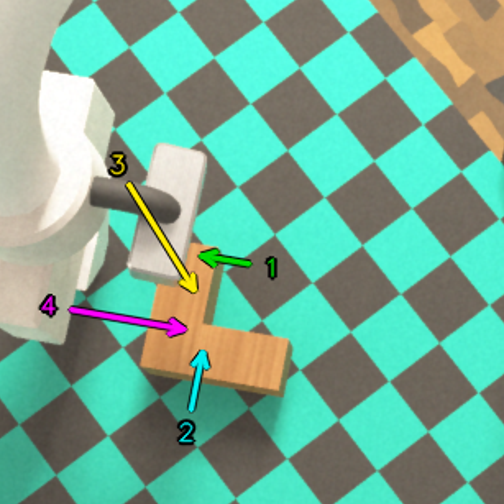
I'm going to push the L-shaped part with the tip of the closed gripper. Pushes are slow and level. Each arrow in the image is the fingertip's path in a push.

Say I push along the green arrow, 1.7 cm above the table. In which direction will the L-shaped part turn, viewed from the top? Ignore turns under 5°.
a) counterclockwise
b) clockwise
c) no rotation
a
